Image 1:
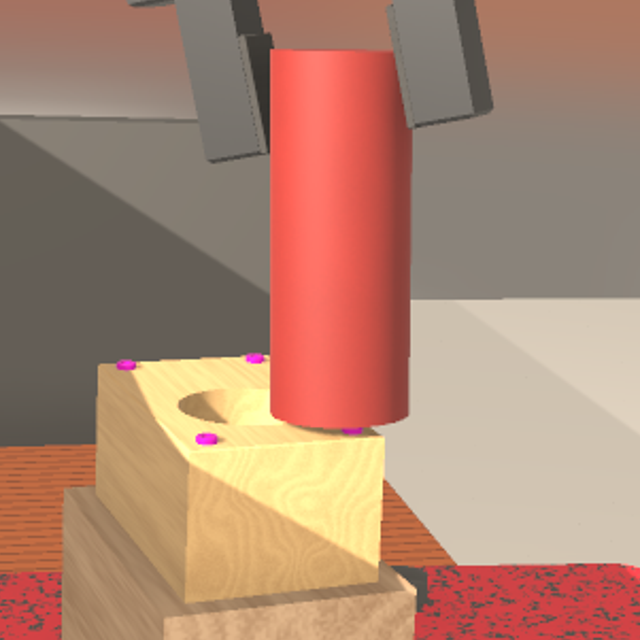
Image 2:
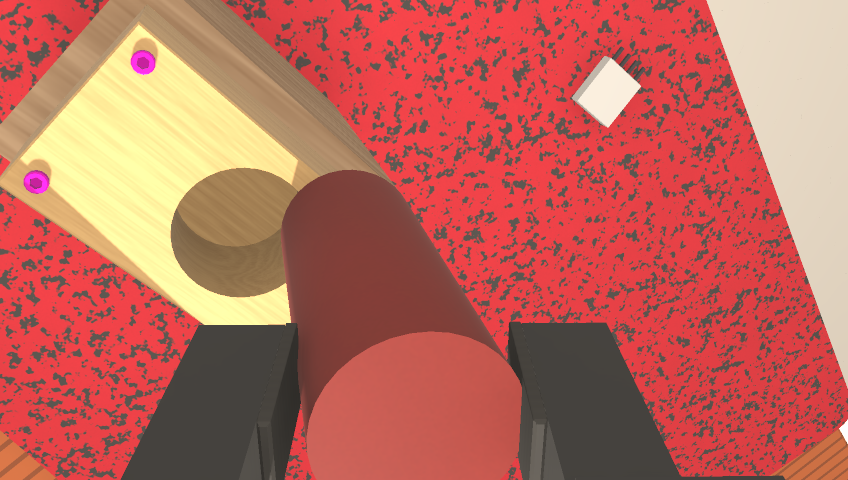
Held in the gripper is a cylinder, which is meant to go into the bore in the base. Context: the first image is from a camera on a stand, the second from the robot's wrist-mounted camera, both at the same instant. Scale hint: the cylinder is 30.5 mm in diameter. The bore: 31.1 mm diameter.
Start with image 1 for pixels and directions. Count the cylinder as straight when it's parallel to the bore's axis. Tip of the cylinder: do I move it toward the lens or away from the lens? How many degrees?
Away from the lens, 3°
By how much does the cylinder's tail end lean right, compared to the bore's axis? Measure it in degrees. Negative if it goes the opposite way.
-2
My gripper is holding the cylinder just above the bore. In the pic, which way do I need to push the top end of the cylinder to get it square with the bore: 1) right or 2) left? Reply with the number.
1
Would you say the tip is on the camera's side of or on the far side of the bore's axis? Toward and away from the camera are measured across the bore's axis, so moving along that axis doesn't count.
Camera's side
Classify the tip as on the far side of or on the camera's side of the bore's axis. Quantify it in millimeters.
10.6 mm to the camera's side
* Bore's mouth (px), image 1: (246, 406)
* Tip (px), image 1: (340, 412)
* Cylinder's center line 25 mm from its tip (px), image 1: (340, 300)
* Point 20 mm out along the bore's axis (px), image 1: (249, 319)
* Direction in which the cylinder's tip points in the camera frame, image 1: [-0.01, 0.99, 0.15]
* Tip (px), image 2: (348, 234)
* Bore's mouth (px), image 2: (243, 234)
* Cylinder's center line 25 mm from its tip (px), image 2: (363, 276)
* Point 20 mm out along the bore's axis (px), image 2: (249, 271)
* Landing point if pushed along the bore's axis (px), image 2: (346, 230)
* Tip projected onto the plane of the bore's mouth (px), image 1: (339, 422)
